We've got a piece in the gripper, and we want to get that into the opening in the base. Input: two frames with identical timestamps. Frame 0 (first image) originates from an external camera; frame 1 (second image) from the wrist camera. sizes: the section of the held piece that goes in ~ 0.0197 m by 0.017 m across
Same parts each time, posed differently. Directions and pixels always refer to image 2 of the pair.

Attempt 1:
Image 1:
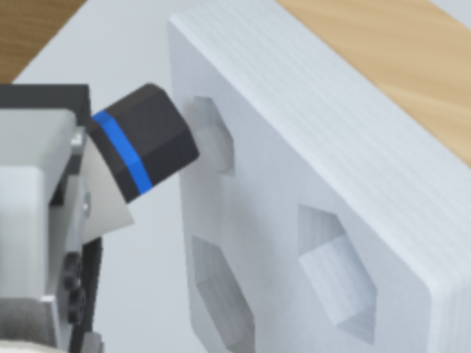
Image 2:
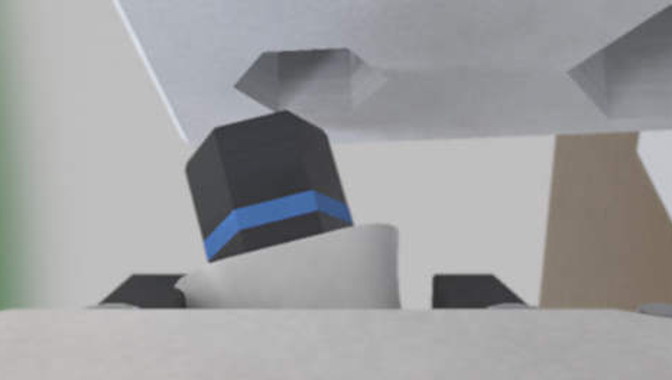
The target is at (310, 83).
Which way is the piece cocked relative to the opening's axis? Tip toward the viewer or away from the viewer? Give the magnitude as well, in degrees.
Away, 2 deg
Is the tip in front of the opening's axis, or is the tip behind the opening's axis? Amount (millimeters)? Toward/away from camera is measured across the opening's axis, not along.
Behind, 2.1 mm
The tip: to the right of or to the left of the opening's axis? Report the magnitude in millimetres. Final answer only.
Left, 7.5 mm
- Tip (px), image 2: (254, 145)

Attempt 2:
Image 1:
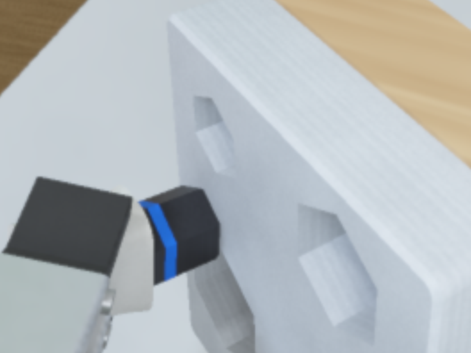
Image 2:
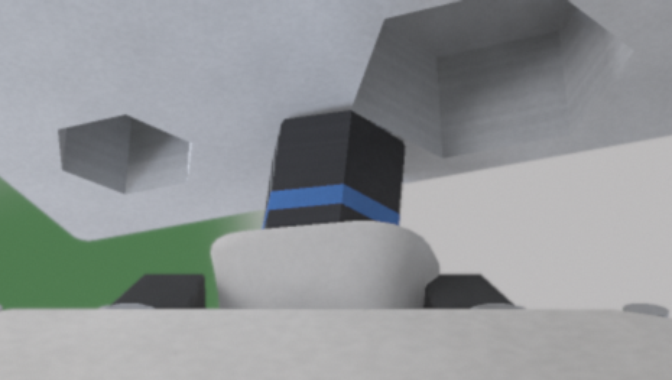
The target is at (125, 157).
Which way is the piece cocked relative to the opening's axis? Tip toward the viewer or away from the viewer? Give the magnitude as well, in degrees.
Toward, 1 deg
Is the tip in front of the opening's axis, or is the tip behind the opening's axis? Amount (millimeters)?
In front, 6.9 mm
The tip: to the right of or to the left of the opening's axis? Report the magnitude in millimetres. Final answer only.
Right, 29.6 mm
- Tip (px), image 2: (337, 148)

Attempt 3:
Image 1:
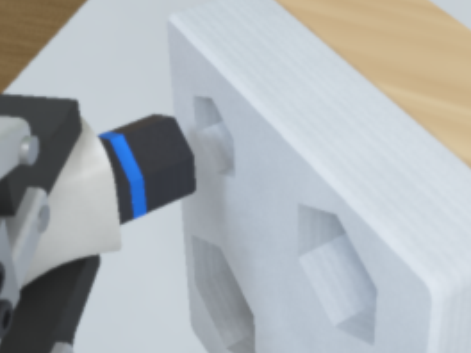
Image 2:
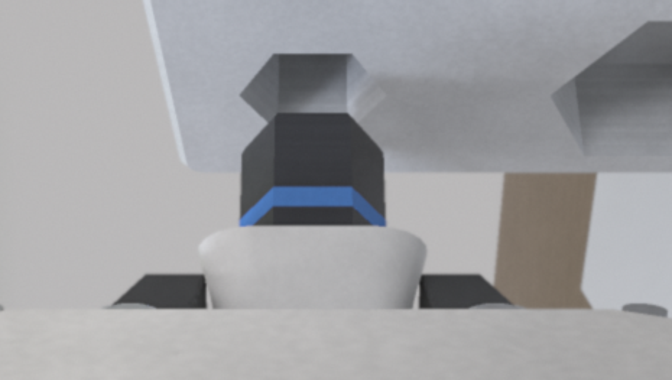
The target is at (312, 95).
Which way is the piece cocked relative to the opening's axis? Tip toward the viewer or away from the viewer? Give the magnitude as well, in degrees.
0 deg
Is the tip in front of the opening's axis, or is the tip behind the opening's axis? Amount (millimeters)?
0.0 mm
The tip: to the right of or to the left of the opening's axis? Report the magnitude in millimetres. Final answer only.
0.0 mm
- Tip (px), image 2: (312, 147)

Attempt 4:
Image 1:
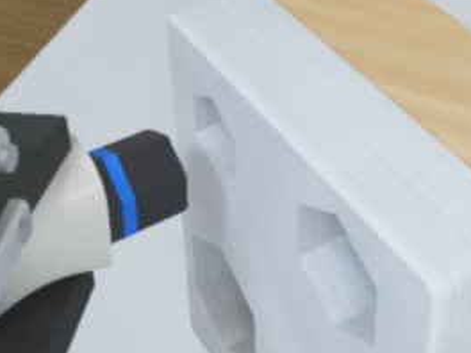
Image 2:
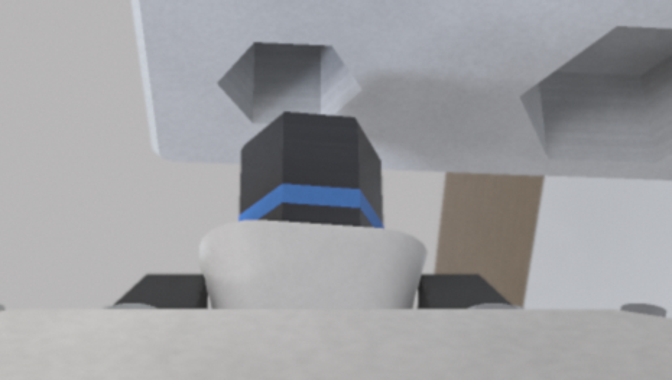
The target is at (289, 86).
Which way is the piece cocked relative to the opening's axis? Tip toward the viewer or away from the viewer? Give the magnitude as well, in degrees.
0 deg
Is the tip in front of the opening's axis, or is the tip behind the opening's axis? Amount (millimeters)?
In front, 0.4 mm
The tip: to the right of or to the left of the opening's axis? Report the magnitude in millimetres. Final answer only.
Right, 3.1 mm
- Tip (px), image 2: (311, 149)
